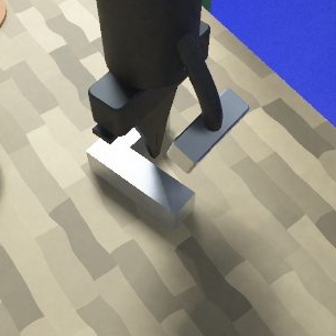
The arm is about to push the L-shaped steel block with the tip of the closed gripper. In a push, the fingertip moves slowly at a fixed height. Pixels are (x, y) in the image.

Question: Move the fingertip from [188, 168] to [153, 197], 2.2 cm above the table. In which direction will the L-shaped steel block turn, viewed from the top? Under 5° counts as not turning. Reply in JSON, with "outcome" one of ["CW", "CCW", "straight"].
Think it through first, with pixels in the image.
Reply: In the image, it goes mostly left.
The center of mass is at [139, 161].
The push's line passes below the center of mass.
Pushing left, below the center of mass, turns it clockwise.
Answer: {"outcome": "CW"}
